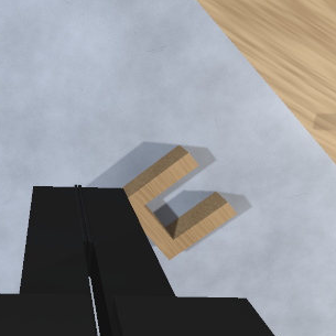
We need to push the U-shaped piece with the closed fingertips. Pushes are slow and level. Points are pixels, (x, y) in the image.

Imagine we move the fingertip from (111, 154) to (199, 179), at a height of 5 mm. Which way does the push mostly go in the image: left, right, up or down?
right

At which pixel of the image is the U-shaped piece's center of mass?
(167, 207)

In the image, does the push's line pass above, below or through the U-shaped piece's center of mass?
Above it

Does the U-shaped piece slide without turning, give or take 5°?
No
